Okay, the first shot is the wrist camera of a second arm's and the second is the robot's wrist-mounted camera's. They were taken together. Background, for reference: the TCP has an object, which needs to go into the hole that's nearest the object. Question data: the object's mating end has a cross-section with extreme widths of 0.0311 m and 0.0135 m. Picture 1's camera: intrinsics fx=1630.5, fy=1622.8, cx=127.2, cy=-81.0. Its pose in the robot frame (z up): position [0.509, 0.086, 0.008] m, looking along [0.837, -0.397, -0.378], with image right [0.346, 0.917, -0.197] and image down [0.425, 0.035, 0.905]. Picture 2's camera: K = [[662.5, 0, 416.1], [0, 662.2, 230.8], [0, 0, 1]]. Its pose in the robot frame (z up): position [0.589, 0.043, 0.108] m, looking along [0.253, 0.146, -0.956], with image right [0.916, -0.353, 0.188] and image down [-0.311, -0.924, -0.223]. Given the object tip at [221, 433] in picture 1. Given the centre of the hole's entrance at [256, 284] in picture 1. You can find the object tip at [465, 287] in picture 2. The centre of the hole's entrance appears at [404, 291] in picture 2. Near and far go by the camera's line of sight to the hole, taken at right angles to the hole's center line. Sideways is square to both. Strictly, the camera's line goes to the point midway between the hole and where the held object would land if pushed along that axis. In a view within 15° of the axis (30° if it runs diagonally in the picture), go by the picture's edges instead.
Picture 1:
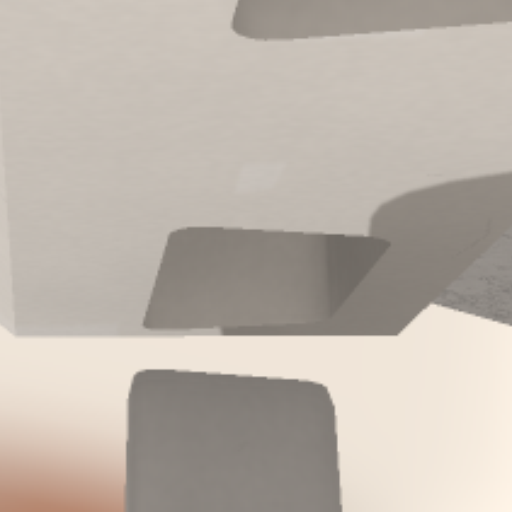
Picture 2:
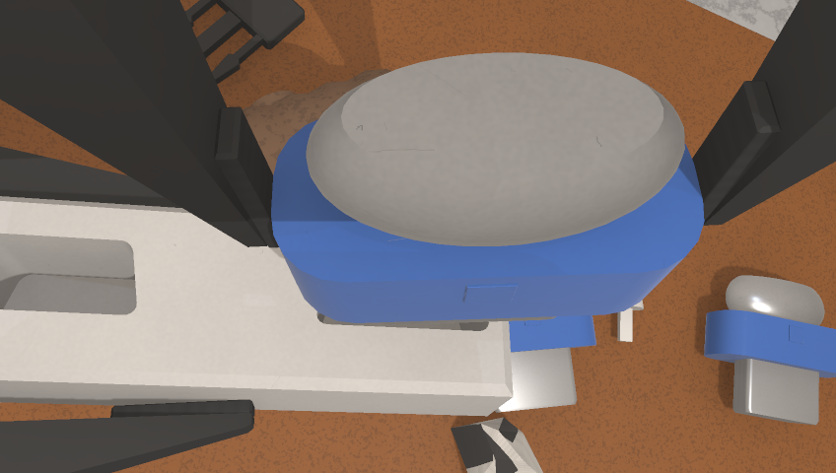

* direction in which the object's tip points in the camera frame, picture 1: [0.00, -0.84, 0.54]
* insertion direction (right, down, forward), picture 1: [-0.01, -0.91, 0.42]
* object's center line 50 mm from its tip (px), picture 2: [498, 131]
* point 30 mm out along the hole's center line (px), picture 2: [430, 220]
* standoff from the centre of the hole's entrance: 8.5 mm
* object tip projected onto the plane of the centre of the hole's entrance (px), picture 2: [455, 303]
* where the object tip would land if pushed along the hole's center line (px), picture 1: [216, 313]

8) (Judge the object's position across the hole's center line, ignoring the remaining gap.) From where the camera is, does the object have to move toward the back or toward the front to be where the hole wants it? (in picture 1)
front

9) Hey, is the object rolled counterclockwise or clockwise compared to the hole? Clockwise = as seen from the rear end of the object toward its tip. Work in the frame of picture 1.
counterclockwise

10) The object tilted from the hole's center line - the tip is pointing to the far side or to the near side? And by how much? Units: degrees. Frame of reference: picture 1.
far side, 8 degrees

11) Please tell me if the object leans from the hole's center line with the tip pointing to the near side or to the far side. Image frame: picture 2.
far side

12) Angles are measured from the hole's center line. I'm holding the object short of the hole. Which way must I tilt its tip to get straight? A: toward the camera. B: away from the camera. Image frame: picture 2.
A

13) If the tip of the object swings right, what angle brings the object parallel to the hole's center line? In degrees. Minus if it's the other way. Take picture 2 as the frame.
-7

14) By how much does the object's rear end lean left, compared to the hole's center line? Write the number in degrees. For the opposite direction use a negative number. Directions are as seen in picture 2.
7
